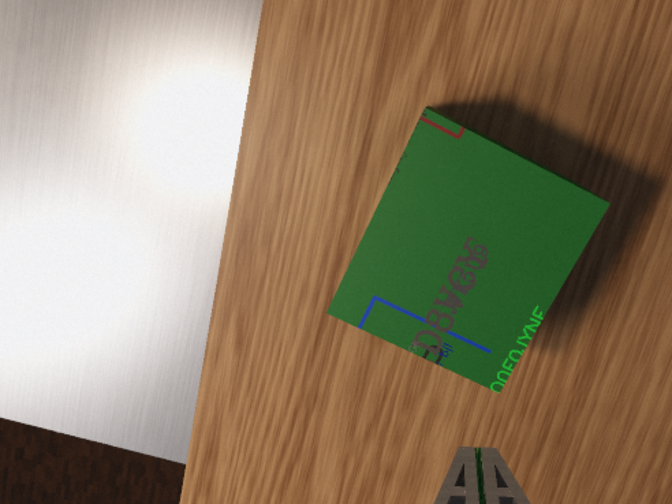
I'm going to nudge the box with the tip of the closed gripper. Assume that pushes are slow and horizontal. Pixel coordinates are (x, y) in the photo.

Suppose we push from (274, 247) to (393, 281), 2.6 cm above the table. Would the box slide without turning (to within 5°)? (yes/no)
no
